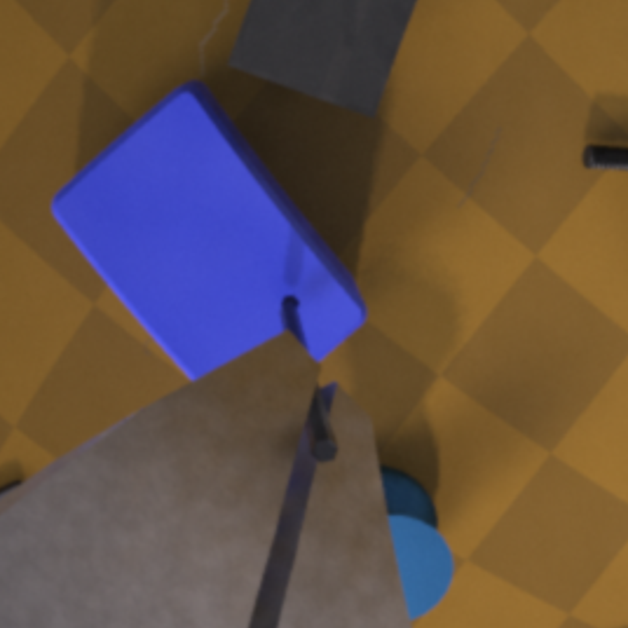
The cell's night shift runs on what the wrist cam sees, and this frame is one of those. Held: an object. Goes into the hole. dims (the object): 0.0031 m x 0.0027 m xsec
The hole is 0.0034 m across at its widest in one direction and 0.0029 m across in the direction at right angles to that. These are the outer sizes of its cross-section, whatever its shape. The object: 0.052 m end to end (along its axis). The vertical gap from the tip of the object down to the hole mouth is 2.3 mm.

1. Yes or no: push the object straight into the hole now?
Yes. It's lined up and straight, so guide it straight in.
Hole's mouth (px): [290, 303]
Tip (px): [288, 310]
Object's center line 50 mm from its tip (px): [323, 445]
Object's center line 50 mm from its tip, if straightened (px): [313, 436]
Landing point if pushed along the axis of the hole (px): [287, 306]
